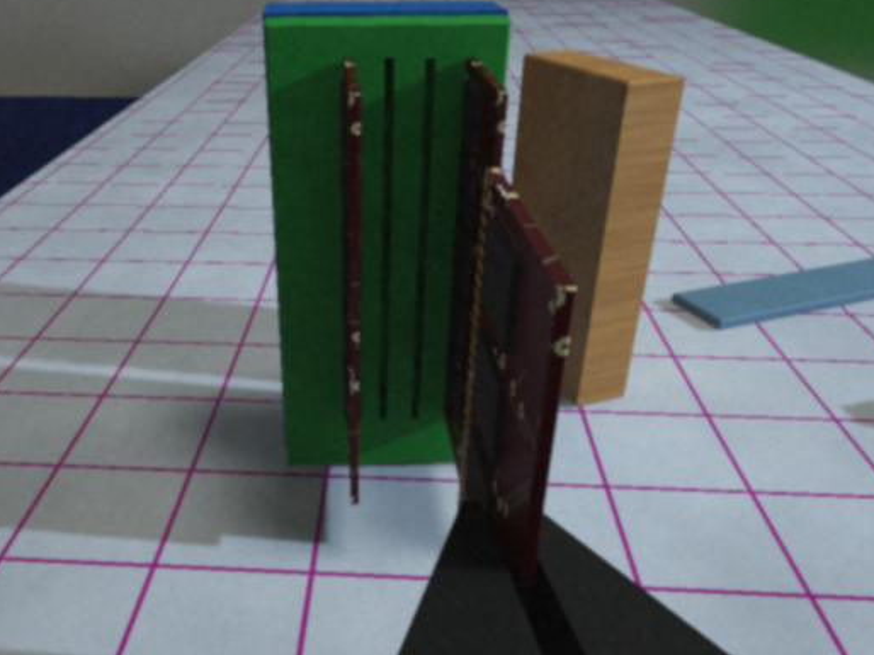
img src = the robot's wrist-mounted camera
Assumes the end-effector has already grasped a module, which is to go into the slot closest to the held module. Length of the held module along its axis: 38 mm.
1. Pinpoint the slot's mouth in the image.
(421, 259)
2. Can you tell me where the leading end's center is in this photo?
(467, 443)
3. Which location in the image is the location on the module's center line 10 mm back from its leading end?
(477, 484)
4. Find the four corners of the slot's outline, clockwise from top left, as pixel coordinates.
(425, 66), (435, 66), (419, 412), (411, 413)
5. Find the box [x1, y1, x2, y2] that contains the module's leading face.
[446, 181, 496, 634]
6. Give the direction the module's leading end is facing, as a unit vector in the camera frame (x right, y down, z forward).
[-0.01, -0.49, 0.87]
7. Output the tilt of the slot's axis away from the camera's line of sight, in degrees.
23 degrees
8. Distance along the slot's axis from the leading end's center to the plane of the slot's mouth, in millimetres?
65.8 mm
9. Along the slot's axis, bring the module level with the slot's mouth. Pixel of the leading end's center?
(421, 269)
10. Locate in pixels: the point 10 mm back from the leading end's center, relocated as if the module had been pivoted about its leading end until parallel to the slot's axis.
(479, 485)
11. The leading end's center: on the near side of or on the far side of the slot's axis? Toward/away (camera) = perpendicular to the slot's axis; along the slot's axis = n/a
Far side
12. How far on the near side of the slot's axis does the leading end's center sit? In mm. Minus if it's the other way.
-2.3
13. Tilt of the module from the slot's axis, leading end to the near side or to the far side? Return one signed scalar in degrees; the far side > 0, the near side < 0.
1
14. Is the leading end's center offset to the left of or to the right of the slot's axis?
Left
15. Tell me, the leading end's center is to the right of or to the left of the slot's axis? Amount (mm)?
Left, 0.7 mm
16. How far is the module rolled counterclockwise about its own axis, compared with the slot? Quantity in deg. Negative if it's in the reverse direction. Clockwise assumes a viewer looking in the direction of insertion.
0
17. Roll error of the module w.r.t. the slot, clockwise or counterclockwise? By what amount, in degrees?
0 degrees
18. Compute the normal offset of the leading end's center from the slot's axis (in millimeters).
2.4 mm
